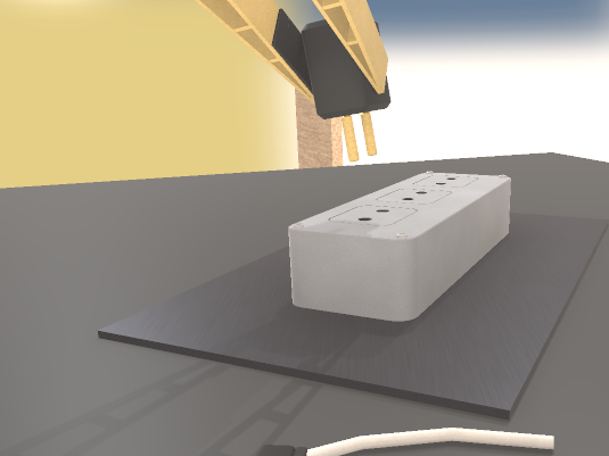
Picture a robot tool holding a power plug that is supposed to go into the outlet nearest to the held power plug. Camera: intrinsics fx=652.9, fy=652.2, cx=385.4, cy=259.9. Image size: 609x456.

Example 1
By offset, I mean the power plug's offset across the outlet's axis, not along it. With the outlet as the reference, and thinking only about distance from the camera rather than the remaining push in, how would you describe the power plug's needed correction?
Further from the camera
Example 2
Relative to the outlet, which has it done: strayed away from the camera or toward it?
toward
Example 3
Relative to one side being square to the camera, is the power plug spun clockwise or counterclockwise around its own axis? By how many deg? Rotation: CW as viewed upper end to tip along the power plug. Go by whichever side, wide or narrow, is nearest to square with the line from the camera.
25 deg clockwise
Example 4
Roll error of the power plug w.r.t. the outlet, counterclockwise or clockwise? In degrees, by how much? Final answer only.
2 deg counterclockwise
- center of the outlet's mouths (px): (374, 214)
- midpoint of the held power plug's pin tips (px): (363, 158)
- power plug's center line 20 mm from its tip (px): (355, 110)
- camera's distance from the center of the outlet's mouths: 29.4 cm
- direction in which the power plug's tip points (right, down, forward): [0.17, 0.96, 0.22]
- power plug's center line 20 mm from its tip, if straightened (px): (362, 110)
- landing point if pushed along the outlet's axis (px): (365, 218)
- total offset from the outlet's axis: 8.7 mm
